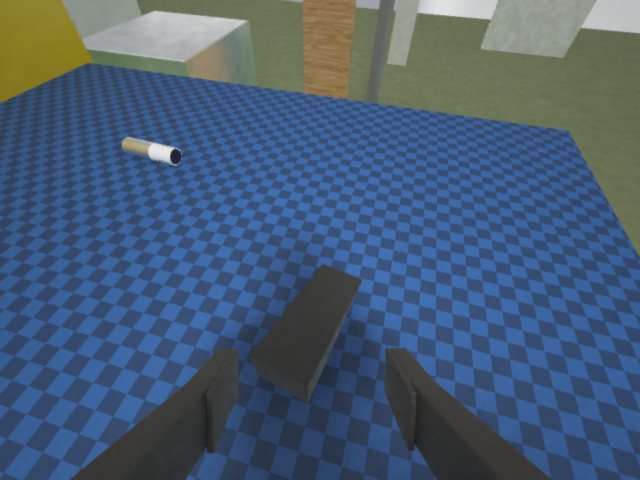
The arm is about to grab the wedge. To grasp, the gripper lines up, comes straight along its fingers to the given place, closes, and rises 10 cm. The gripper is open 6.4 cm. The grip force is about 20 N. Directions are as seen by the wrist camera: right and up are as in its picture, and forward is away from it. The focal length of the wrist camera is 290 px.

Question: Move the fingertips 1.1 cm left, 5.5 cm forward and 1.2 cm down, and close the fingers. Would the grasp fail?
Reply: No

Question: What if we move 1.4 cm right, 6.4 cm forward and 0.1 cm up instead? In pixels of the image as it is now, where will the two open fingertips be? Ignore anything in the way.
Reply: (287, 325) and (384, 325)

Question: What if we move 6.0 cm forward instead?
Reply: (265, 328) and (364, 328)

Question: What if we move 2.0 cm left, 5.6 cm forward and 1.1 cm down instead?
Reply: (232, 348) and (334, 348)
